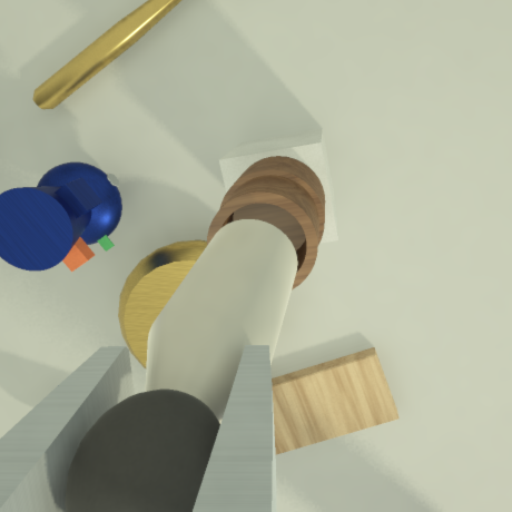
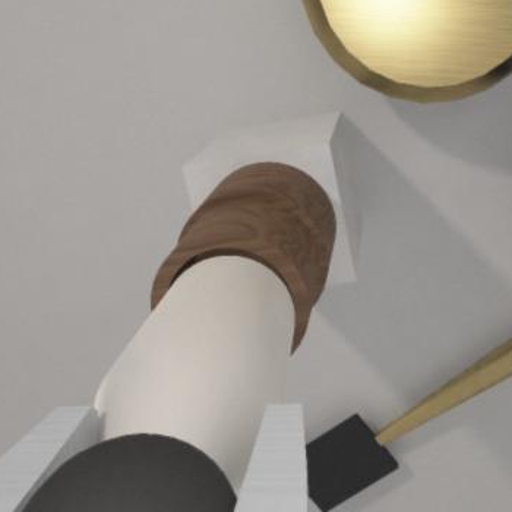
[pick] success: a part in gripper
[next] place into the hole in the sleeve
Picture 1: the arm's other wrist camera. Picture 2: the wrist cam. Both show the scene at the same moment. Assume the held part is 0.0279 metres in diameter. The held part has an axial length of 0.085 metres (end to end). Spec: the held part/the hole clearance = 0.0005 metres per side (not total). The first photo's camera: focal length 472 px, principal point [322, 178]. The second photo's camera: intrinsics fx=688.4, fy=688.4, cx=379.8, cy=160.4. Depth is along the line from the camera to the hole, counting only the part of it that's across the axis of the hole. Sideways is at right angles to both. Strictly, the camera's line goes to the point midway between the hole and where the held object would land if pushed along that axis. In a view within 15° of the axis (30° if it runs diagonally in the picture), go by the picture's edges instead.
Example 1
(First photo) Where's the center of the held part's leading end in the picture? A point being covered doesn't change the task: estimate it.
[252, 260]
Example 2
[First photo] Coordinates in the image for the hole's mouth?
[262, 245]
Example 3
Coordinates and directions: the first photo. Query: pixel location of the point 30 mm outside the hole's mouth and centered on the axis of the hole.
[246, 286]
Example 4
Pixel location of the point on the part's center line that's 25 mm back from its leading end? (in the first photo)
[230, 306]
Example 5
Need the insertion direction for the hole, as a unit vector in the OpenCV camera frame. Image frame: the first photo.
[0.01, -0.21, 0.98]
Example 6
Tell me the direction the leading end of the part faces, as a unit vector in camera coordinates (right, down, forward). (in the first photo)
[0.09, -0.32, 0.94]
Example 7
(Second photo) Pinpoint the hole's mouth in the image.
[230, 307]
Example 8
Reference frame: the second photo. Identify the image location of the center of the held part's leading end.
[229, 318]
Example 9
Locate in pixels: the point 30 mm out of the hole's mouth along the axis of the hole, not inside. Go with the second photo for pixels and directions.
[193, 380]
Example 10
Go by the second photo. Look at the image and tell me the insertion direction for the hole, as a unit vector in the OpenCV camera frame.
[0.01, -0.24, 0.97]
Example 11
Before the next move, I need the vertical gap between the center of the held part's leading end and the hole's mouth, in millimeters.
8.3
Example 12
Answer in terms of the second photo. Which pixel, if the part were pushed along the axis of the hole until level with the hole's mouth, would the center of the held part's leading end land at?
[237, 301]
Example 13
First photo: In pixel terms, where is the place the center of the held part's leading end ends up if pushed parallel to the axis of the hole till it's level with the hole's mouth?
[256, 250]
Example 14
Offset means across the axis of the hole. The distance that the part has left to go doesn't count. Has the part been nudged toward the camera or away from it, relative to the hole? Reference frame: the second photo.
Toward it
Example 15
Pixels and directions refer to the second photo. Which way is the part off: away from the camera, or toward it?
toward
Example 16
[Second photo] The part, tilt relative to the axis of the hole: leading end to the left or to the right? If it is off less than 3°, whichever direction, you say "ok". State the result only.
ok
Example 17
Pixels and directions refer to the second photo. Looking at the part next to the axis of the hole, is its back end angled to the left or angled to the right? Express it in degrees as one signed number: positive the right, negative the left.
1
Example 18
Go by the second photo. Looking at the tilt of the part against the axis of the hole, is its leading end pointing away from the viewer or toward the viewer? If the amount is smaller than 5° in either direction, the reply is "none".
away
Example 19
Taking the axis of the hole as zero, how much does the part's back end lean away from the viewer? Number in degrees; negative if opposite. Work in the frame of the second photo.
-7
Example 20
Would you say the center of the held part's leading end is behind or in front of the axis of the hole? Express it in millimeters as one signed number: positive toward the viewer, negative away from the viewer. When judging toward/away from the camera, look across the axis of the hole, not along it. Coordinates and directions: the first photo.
-2.1
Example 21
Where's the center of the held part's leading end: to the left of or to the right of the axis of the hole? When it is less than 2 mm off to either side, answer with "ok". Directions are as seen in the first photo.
ok
